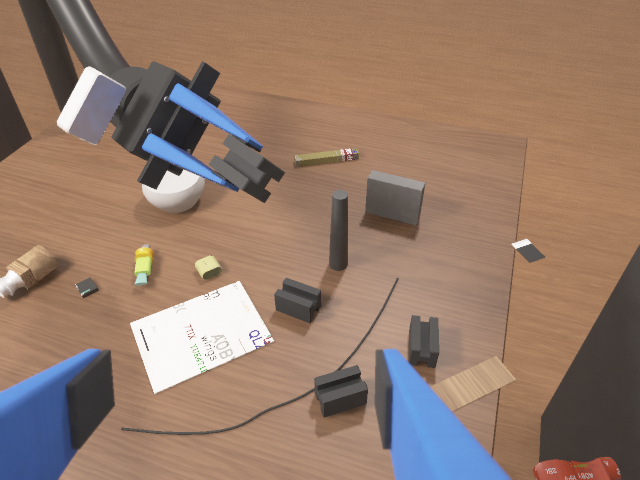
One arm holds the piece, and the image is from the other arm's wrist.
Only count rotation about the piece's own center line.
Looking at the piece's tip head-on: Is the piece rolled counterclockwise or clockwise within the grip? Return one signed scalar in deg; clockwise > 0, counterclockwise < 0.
3.2
